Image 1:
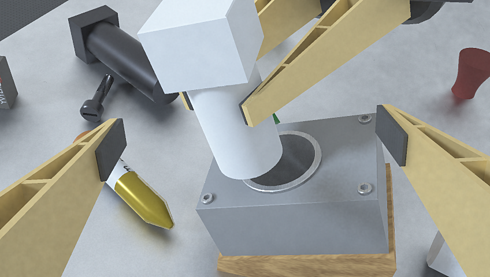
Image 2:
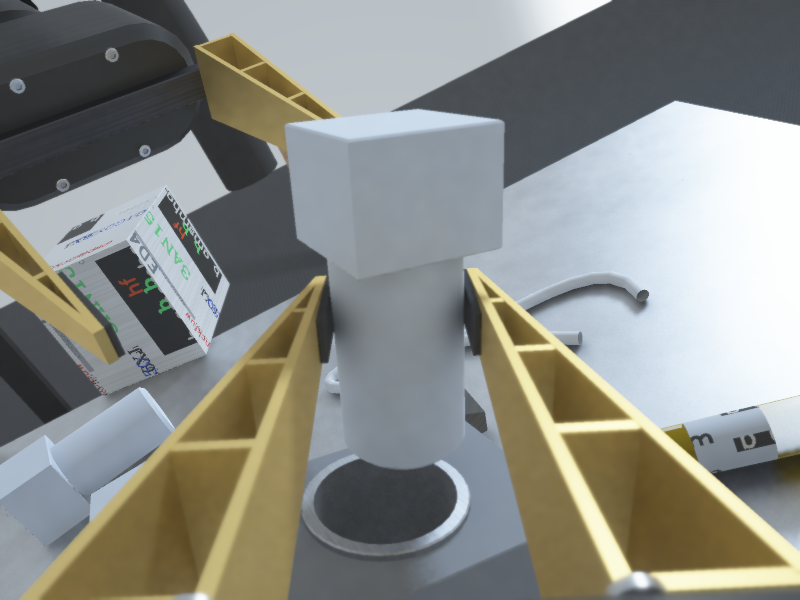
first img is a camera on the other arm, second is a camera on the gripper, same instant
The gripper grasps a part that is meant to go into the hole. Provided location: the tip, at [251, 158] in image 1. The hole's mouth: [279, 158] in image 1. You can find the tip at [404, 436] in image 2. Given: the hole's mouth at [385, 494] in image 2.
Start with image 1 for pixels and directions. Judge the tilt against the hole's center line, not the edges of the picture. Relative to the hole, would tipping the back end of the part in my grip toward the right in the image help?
No
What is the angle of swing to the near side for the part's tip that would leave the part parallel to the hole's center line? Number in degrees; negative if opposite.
-1
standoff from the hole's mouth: 9.3 mm
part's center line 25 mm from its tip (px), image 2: [400, 352]
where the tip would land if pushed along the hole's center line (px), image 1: [256, 171]
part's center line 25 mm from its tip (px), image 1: [236, 118]
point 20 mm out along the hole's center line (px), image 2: [381, 425]
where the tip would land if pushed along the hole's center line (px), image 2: [406, 466]
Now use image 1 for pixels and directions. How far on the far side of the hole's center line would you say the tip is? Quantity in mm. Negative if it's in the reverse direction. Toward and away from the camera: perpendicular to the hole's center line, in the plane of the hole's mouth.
-3.0
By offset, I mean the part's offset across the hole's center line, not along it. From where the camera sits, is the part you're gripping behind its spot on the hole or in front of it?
In front
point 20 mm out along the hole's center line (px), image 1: [268, 129]
